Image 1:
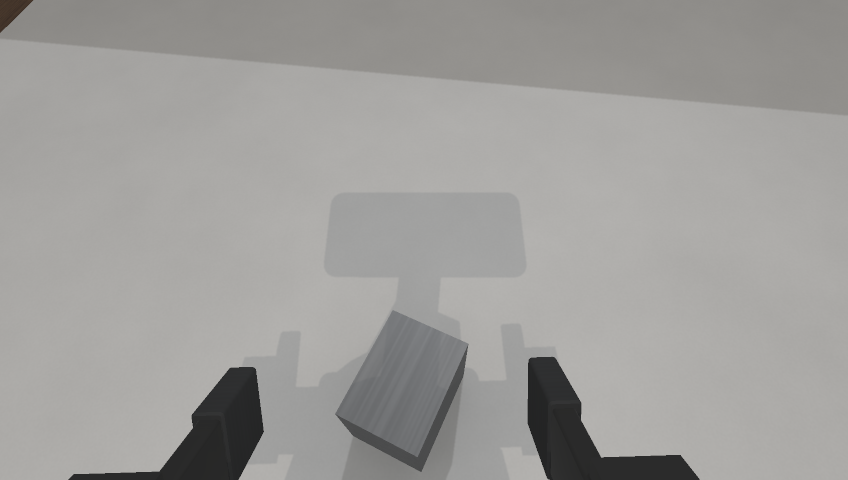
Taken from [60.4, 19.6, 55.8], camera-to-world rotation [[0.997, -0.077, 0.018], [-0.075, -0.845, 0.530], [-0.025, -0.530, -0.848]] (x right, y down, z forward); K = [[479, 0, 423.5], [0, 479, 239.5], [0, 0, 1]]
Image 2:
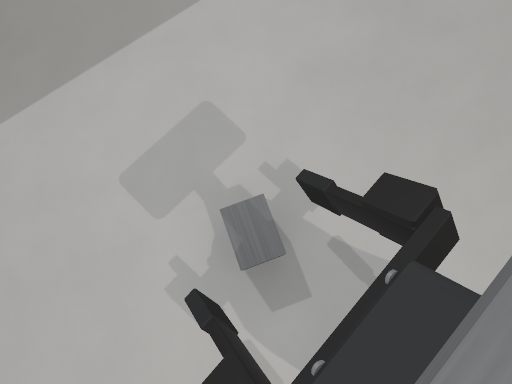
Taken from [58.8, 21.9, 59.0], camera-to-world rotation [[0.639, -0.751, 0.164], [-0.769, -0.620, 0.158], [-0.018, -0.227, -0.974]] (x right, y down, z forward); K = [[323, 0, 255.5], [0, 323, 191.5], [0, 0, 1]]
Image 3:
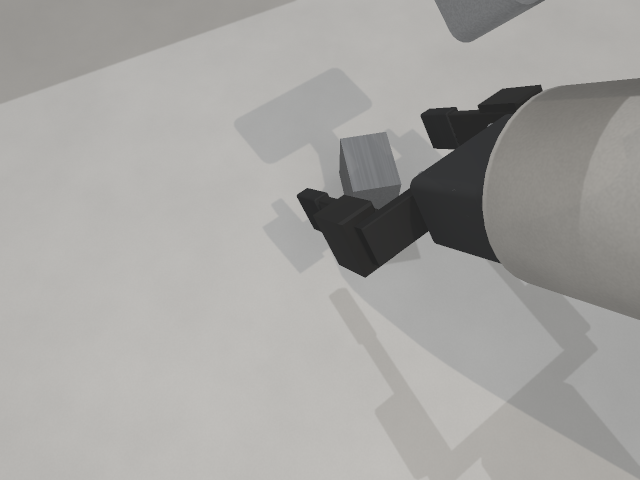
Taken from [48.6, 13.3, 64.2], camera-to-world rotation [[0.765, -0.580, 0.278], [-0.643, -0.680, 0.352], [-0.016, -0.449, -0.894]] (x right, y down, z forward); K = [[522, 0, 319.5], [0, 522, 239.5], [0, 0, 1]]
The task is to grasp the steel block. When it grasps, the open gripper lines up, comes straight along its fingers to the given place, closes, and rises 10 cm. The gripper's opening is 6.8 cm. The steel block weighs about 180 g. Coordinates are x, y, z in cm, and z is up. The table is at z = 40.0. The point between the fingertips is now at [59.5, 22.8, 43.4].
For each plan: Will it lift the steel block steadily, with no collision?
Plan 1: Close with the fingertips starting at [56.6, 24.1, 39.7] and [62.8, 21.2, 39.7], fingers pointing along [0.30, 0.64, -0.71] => No
